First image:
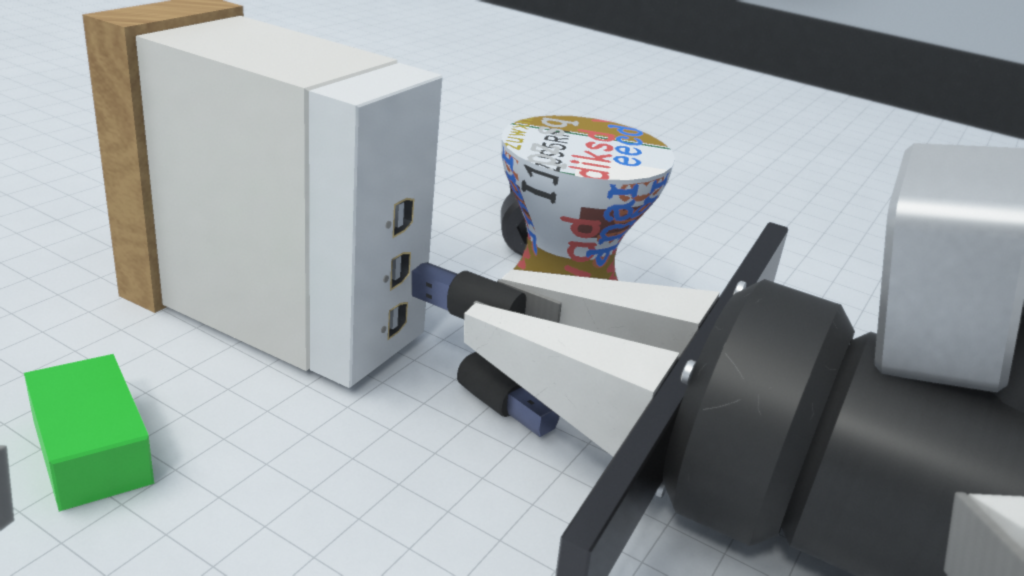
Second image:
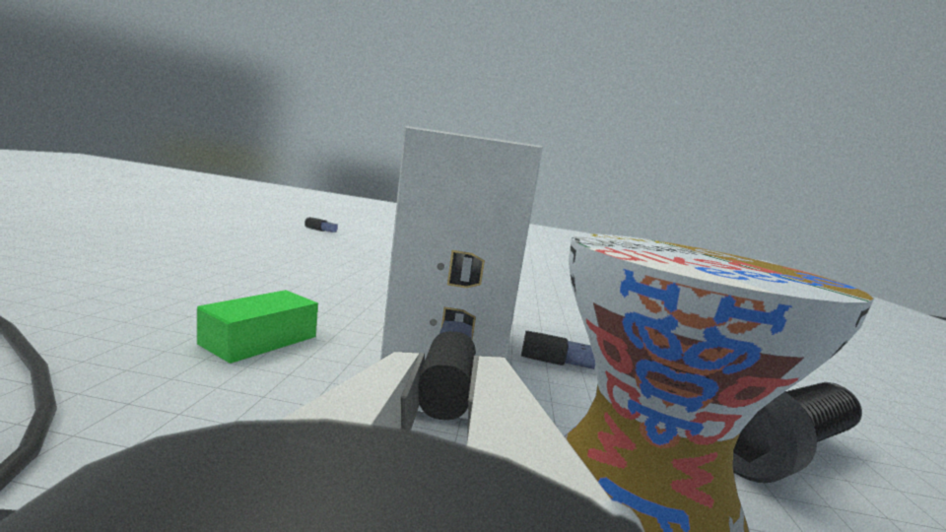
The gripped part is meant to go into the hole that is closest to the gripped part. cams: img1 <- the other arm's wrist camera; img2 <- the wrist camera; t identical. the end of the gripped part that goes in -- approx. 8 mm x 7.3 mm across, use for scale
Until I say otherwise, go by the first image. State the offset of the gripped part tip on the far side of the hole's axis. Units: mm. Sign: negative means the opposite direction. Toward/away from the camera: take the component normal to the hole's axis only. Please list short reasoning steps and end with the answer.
The first image: tip at (418, 276), hole at (400, 269)
The second image: tip at (457, 335), hole at (458, 325)
Let g be the gap along the axis, d the offset away from the first image's camera, and s the offset downward in the first image
s ≈ 0.2 mm
In the first image it looks 5.2 mm out along the axis: 0.87 g + 0.49 d = 5.2
In the second image it looks 0.6 mm across the axis (right is positive): 0.88 d - 0.47 s = 0.6
Solving: g = 5.5 mm, d = 0.8 mm
So: 0.8

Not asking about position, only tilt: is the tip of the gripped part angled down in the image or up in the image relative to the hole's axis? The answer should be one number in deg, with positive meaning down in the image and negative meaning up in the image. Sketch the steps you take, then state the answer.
Tip at (418, 276)
20 mm back along its center line: (483, 302)
If it were straight, that would be at (483, 302)
The difference has a component of 0.0 px up in the image
At about 3.91 px/mm, that's 0.0 / 3.91 = 0.0 mm
Its tail end leans asin(0.0 / 20) = 0° that way
So: 0

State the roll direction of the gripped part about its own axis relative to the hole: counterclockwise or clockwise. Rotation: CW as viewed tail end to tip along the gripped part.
counterclockwise
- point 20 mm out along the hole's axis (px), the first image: (464, 293)
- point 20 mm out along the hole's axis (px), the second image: (450, 356)
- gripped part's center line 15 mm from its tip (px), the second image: (451, 360)
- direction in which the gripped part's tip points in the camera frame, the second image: [0.06, -0.21, 0.98]
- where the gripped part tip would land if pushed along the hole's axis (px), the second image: (459, 328)
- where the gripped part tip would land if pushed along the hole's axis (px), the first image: (401, 270)

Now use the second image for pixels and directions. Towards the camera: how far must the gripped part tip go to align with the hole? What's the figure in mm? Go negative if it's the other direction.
0.5
